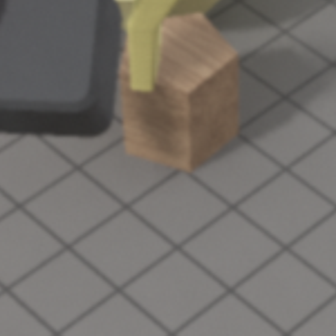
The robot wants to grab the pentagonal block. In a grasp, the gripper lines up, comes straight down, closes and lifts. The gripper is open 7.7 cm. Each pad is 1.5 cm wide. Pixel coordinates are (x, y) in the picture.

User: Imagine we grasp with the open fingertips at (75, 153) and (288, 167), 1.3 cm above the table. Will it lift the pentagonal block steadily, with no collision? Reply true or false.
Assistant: false
